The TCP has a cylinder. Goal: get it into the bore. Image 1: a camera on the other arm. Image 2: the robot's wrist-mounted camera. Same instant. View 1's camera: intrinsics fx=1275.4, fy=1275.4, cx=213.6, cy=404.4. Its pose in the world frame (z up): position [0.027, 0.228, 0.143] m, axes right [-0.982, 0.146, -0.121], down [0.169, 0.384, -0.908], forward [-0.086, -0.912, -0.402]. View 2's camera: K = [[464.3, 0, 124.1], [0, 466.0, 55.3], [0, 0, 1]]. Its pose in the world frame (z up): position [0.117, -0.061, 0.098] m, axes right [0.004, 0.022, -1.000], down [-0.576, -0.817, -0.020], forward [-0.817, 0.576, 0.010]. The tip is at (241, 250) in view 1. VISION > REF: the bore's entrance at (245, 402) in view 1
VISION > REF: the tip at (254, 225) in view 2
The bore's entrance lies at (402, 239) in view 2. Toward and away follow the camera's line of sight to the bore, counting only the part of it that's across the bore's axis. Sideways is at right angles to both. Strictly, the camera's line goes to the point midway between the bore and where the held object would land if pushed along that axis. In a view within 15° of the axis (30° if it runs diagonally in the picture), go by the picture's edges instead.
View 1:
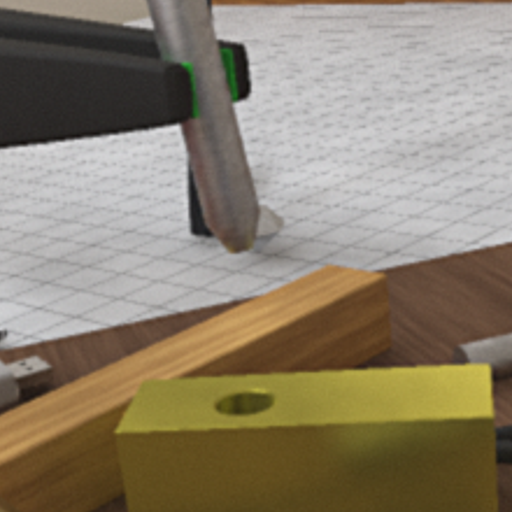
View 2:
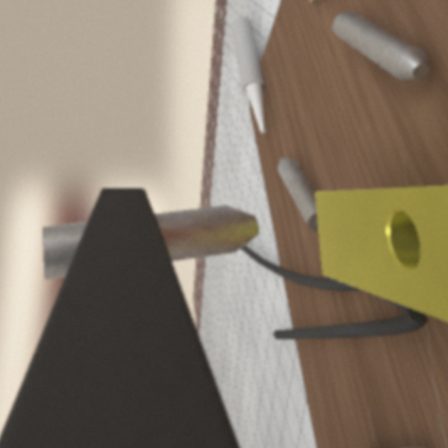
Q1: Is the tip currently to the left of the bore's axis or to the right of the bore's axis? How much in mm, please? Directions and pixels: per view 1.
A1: Right, 3.2 mm

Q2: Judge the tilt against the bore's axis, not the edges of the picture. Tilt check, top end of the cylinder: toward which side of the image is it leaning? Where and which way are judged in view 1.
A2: Left

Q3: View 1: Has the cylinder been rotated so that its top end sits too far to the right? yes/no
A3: no
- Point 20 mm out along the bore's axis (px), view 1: (234, 318)
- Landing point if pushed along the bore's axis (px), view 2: (393, 228)
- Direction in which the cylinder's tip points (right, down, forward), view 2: [0.98, -0.05, 0.18]

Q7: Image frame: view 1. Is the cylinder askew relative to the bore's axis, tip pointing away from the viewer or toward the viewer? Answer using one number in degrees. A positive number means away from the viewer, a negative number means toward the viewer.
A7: -9
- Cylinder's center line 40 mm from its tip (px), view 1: (191, 59)
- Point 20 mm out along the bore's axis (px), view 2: (322, 237)
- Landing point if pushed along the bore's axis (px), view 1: (260, 405)
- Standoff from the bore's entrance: 35.8 mm

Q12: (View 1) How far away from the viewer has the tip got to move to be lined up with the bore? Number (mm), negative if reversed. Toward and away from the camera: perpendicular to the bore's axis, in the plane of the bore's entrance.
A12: 3.0
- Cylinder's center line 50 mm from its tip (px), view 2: (61, 250)
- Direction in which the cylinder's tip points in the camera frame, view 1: [0.26, 0.93, 0.25]

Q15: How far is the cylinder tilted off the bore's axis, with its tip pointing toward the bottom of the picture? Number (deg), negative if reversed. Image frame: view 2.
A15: -8

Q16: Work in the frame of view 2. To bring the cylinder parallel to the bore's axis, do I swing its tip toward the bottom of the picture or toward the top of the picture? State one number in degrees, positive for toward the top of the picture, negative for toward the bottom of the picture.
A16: -8
